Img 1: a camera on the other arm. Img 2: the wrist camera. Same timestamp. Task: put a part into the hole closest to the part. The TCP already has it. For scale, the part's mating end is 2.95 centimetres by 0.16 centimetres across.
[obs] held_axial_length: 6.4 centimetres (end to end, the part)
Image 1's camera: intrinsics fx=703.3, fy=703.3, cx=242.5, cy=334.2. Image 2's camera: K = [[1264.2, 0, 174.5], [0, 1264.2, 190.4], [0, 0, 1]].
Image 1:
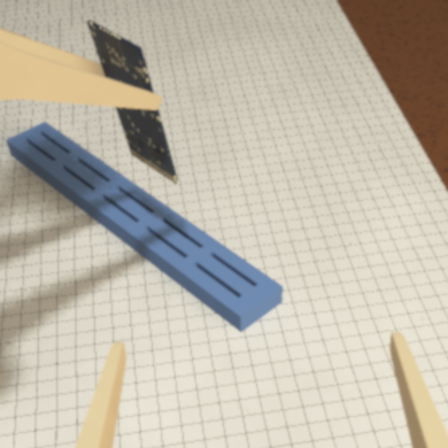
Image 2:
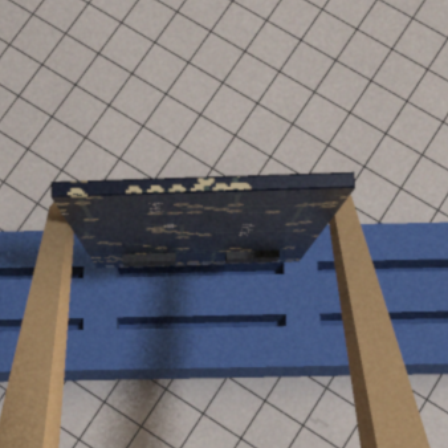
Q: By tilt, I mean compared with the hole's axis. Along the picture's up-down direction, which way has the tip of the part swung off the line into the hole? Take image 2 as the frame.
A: Upward

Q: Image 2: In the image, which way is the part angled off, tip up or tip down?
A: Tip up
